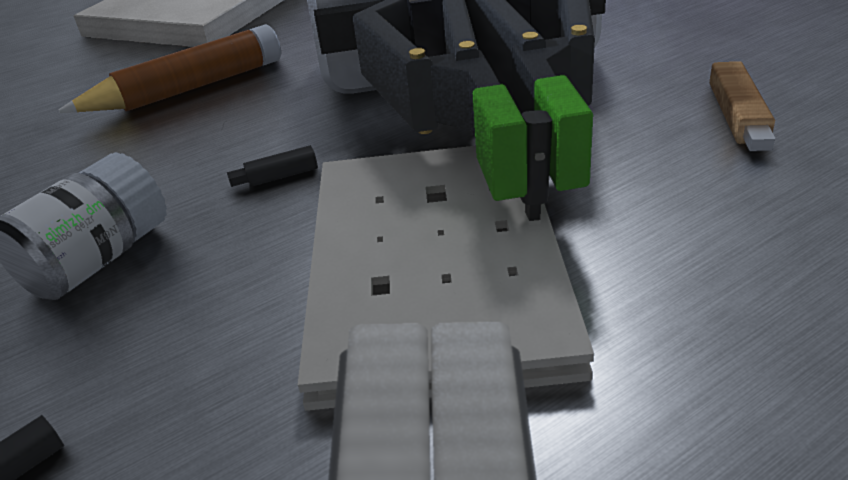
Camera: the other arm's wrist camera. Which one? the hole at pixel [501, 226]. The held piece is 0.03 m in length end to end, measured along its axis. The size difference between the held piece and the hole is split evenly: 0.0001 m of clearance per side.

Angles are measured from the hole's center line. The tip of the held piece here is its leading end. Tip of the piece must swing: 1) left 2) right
2
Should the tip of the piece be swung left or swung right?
It should be swung right.
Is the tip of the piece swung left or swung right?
It's swung left.
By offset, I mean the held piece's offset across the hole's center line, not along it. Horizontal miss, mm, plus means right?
8 mm
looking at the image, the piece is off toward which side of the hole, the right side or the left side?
the right side
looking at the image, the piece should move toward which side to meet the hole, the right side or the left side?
the left side
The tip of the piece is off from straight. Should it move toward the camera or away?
away
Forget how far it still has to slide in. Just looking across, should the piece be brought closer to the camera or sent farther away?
closer
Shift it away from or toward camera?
Toward
